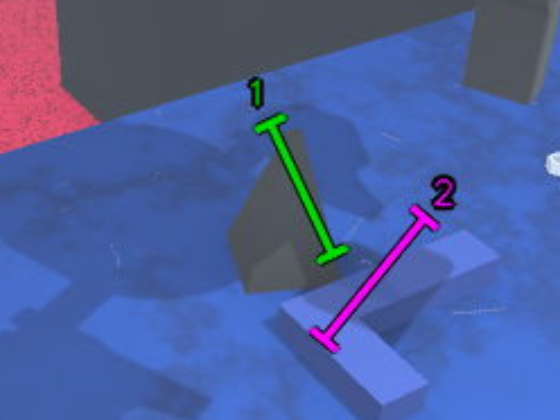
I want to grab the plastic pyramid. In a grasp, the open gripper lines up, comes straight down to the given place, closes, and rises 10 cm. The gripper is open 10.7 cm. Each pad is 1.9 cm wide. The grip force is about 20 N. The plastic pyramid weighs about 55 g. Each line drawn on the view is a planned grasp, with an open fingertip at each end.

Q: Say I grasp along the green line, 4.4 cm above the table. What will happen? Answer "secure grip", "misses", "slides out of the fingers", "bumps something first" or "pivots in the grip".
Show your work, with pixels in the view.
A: Open fingertips: (270, 123) and (332, 254)
Way in: clear.
The fingers overlap it by 2.7 cm from their tips.
Width at the pads: 2.1 cm
Once gripped, the pads press on it about 15° from head-on.
Weight: about 55 g
Center of mass: (286, 225), 0.3 cm horizontally from the middle of where it's gripped
The pads can hold that.
Answer: secure grip
